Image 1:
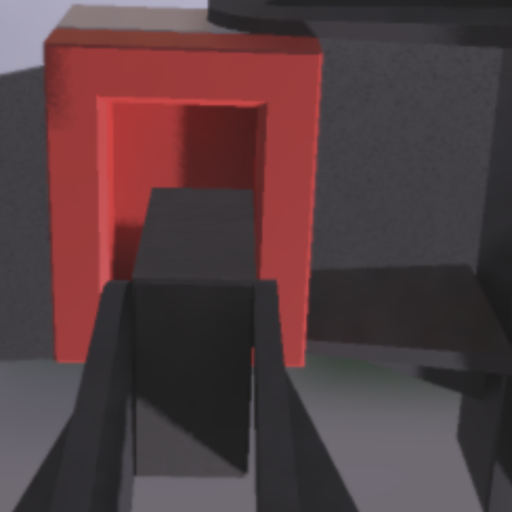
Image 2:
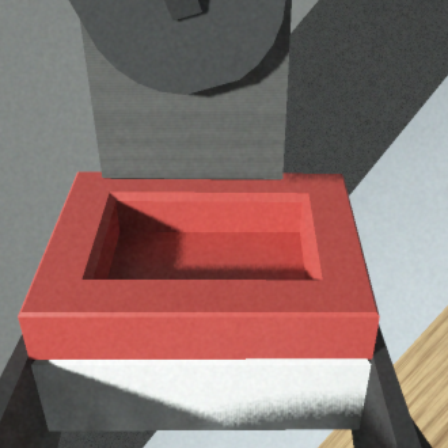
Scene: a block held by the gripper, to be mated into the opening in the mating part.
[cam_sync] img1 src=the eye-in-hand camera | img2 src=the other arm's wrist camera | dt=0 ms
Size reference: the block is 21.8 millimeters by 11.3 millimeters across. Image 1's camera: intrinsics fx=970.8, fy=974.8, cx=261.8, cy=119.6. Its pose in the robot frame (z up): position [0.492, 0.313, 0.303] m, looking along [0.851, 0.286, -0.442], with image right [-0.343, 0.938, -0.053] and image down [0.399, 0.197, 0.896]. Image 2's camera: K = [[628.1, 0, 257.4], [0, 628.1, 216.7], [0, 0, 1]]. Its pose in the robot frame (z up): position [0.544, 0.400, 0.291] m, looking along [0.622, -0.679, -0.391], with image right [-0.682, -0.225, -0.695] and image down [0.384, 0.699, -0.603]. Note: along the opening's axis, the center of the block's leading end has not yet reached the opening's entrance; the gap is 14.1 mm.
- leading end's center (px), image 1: [200, 273]
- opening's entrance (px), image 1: [181, 215]
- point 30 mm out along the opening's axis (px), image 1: [163, 339]
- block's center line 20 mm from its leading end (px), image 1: [193, 371]
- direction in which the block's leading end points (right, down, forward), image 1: [-0.02, -0.32, 0.95]
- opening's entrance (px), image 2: [206, 232]
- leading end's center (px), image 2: [195, 157]
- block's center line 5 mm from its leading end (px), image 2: [194, 122]
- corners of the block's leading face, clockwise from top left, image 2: [117, 136], [278, 137], [282, 181], [102, 180]
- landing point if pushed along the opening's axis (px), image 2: [199, 245]
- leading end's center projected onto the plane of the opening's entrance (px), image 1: [204, 222]
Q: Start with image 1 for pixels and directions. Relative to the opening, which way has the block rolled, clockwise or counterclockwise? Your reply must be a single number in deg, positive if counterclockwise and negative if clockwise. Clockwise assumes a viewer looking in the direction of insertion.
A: 0
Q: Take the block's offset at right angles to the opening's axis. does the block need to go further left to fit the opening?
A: yes
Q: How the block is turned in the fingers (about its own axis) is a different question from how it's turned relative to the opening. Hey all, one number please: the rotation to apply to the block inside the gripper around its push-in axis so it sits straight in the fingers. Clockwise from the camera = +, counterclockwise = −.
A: -2°
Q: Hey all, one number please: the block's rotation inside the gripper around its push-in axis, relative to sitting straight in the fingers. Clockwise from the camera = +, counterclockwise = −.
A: 2°
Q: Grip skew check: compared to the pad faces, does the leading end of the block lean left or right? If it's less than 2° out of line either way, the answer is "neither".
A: neither
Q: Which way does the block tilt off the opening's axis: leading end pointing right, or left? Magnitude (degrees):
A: 0°
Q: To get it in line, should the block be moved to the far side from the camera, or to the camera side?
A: To the camera side, 0.6 mm.
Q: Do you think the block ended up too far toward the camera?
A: No
